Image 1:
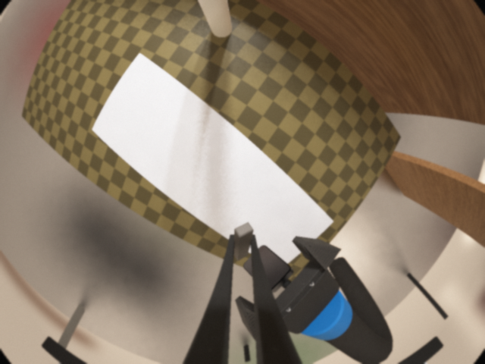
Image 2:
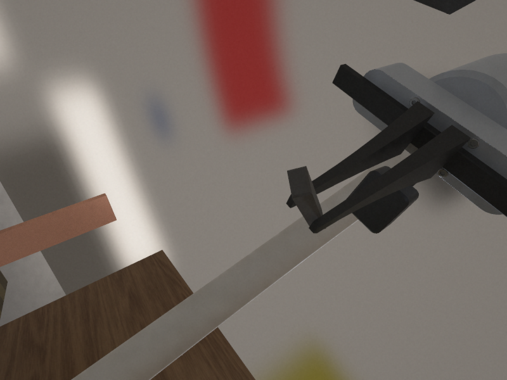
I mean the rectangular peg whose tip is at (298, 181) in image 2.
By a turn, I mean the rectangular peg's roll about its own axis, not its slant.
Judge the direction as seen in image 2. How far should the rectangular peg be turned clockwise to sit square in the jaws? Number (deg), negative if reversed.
-31
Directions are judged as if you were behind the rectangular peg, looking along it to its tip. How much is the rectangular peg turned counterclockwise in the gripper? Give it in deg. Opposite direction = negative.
31
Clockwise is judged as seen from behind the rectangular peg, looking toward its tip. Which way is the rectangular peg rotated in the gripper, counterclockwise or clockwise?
Counterclockwise
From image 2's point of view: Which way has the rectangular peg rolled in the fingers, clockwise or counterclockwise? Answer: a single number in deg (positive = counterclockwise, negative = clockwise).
-31
